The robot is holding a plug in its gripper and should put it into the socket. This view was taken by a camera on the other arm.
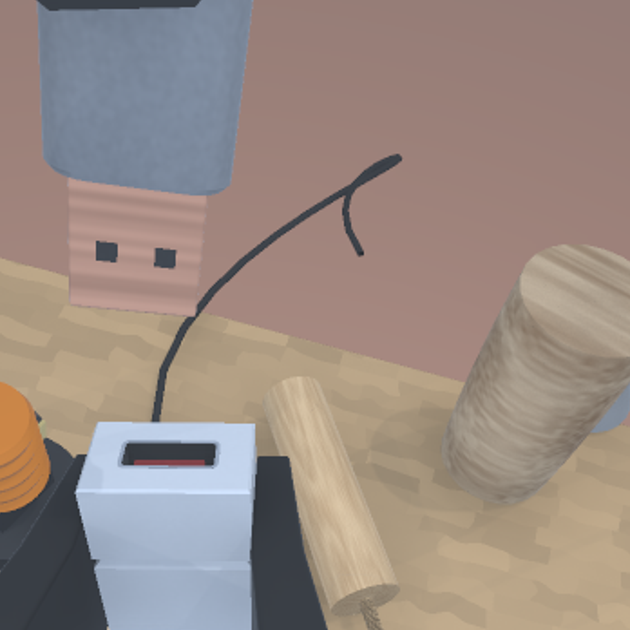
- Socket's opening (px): [169, 454]
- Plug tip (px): [133, 302]
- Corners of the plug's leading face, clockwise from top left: [71, 285], [193, 297], [195, 318], [69, 306]
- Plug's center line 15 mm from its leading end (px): [140, 138]
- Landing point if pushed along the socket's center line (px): [164, 514]
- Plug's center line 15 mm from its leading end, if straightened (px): [109, 137]
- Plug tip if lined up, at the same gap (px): [143, 248]

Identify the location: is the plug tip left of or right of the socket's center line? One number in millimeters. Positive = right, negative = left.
-1.7

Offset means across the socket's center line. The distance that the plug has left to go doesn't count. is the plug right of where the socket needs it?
no

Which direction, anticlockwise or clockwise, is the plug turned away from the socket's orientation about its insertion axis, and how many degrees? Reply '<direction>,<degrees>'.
anticlockwise,9

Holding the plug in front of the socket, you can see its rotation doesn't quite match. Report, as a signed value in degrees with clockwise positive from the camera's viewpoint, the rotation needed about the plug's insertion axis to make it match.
+9 degrees

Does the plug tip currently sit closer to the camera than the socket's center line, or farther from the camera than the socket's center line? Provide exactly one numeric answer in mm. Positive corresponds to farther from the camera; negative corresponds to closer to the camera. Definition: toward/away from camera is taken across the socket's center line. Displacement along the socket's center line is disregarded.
-12.1

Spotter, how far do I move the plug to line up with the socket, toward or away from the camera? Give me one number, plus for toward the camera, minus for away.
-12.1 mm

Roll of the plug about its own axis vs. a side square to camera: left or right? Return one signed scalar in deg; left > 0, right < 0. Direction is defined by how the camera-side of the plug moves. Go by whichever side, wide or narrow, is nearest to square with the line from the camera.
-1

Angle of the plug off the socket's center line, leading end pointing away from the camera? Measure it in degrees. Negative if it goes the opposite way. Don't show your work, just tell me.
-1
